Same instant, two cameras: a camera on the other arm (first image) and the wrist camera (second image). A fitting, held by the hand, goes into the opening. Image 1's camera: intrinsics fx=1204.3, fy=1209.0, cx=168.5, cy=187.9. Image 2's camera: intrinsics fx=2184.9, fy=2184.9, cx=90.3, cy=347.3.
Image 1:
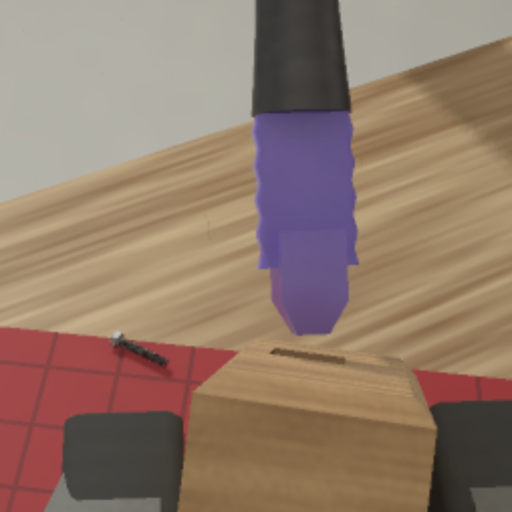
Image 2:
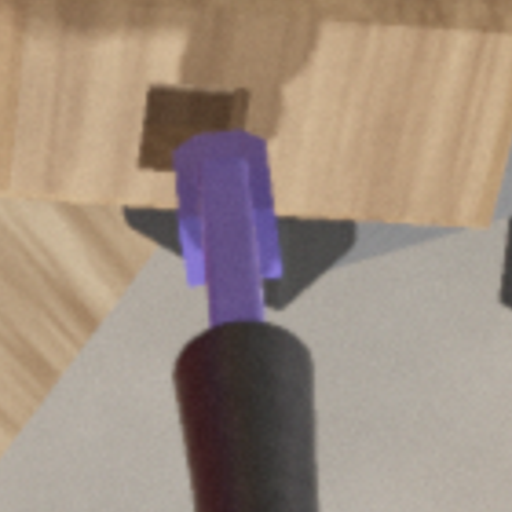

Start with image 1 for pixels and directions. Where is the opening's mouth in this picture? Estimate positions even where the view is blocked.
(308, 356)
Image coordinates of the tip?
(310, 333)
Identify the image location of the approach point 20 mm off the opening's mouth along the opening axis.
(337, 123)
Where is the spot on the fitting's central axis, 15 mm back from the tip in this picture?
(303, 155)
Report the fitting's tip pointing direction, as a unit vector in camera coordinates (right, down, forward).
[0.04, 1.00, -0.05]
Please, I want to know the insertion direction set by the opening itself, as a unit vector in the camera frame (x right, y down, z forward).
[-0.13, 0.99, -0.03]
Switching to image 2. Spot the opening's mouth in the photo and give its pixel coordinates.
(193, 129)
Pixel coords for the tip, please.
(220, 149)
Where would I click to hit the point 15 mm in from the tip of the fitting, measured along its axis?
(238, 328)
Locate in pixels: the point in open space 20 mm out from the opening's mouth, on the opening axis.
(222, 325)
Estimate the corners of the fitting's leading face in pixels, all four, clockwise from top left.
(196, 135), (241, 129), (245, 163), (200, 168)
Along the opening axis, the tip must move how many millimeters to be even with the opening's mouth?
2.0 mm
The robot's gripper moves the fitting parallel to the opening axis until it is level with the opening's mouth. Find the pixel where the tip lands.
(218, 131)
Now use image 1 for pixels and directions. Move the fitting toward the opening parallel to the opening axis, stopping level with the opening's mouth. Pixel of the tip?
(307, 357)
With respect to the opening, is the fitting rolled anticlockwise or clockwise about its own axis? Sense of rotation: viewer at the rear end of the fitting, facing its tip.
Anticlockwise
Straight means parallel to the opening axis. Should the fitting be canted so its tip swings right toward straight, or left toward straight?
Left
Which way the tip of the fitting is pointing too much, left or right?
It points too much to the right.
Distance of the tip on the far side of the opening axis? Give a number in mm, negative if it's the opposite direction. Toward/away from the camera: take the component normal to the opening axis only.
-1.5
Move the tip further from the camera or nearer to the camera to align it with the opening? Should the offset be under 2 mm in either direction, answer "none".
none
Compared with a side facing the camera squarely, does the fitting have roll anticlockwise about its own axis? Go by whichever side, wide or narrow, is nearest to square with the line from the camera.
Yes
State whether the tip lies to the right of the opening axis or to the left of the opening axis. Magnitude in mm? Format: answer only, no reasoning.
0.1 mm left
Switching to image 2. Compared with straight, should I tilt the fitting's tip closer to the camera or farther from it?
Farther from the camera.
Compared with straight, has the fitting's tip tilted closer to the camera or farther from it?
Closer to the camera.
